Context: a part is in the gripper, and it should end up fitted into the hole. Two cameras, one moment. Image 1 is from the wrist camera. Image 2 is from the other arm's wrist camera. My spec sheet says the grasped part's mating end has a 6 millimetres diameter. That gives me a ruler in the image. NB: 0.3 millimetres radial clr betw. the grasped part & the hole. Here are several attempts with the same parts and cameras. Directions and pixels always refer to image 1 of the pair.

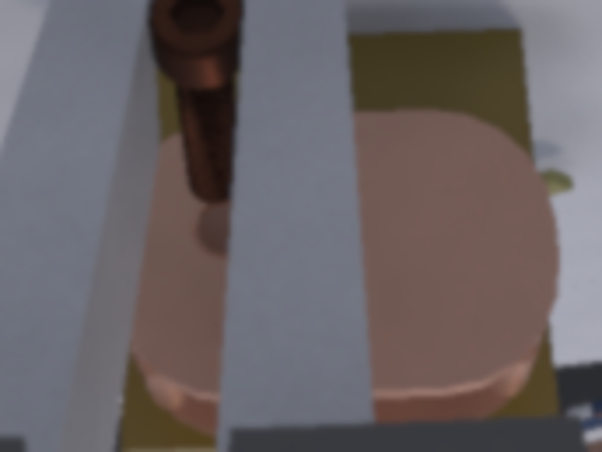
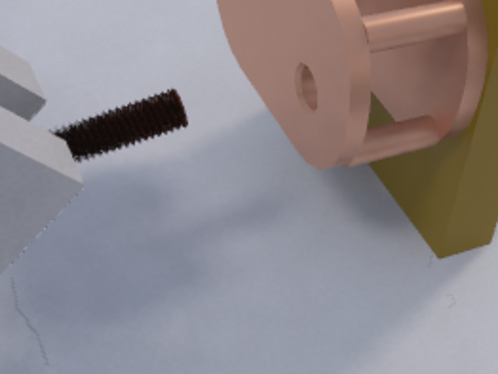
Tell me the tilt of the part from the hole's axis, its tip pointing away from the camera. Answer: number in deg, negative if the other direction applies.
-8
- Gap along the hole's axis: 19.7 mm

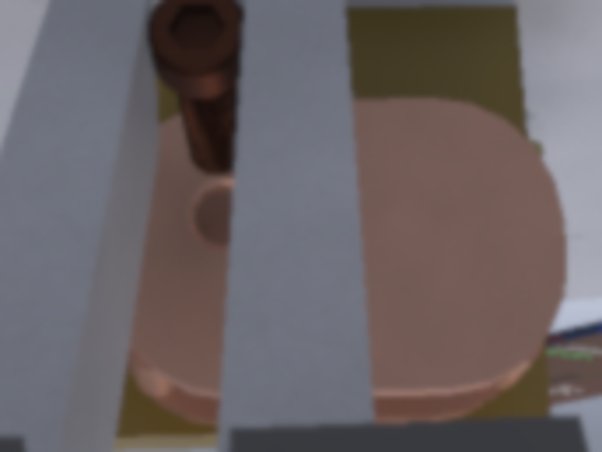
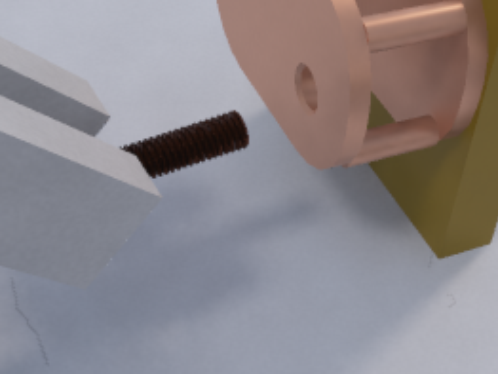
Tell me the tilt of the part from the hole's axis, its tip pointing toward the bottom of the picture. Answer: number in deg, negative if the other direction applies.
3
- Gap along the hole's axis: 10.8 mm
